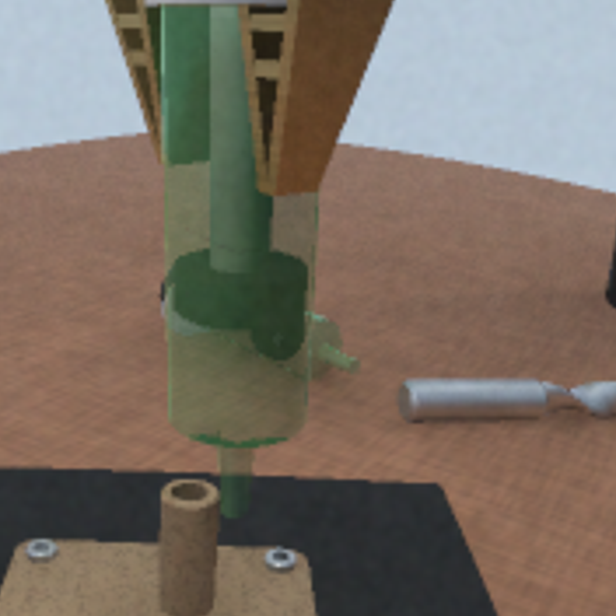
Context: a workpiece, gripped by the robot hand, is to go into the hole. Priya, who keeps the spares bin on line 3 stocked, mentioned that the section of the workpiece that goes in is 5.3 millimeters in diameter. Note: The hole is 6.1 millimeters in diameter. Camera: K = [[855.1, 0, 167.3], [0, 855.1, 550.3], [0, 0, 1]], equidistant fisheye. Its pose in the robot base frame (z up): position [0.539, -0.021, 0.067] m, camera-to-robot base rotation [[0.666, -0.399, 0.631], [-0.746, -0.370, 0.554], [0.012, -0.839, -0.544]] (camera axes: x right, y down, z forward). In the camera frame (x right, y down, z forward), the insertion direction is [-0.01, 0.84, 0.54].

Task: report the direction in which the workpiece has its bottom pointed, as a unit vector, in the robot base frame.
[0.06, 0.01, -1.00]

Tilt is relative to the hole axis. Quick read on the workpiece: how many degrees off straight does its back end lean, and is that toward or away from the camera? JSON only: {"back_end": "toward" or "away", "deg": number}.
{"back_end": "toward", "deg": 3}

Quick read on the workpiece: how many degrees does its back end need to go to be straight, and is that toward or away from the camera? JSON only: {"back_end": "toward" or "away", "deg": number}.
{"back_end": "away", "deg": 3}

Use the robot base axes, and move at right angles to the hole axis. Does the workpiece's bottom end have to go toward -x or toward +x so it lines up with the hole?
+x

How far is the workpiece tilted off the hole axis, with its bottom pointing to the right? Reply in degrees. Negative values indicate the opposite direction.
1

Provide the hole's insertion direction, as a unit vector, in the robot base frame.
[0.00, 0.00, -1.00]

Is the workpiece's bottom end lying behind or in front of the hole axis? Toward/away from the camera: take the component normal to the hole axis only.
In front

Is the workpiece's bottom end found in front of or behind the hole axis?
In front

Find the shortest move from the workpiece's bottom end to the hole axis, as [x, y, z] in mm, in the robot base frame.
[2.3, 10.8, 0.0]
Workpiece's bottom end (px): (234, 510)
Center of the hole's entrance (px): (190, 491)
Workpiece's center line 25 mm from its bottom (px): (238, 358)
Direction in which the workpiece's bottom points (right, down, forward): [0.02, 0.81, 0.59]
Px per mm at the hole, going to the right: 6.2
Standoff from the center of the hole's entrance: 2 mm
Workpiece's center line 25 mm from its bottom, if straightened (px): (243, 355)
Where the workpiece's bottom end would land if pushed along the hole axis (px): (234, 520)
